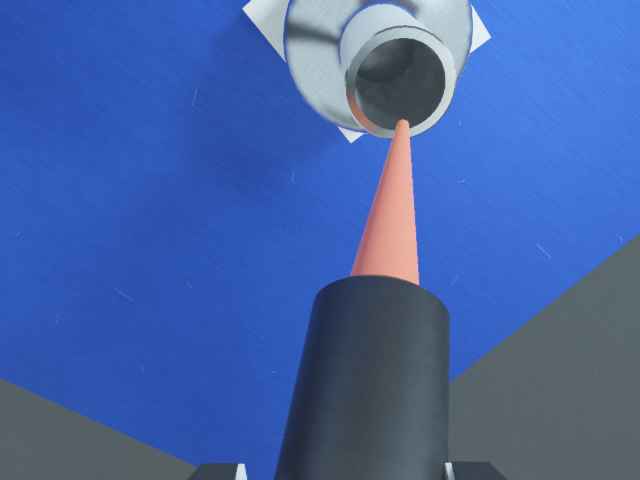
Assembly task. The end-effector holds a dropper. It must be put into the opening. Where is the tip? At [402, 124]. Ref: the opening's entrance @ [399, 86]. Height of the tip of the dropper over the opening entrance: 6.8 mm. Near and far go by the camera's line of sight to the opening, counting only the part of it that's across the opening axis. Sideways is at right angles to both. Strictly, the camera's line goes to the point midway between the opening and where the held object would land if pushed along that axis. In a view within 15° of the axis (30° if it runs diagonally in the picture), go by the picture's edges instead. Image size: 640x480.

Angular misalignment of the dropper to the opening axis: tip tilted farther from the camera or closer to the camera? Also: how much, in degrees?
13° closer
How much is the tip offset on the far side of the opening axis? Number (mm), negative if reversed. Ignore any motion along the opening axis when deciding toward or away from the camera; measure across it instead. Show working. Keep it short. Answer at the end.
Tip at [402, 124], opening at [399, 86]
Gap along the axis ≈ 6.8 mm
Pushed straight in, it lands at [399, 114]
Its miss has a component of 25.1 px farther from the camera
Scale that way ≈ 4.53 px/mm
Offset = 25.1 / 4.53 = 5.5 mm
=> +5.5
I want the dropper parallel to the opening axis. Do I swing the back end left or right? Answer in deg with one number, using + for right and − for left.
+18
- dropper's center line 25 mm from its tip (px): [392, 211]
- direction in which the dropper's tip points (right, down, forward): [0.18, -0.76, 0.63]
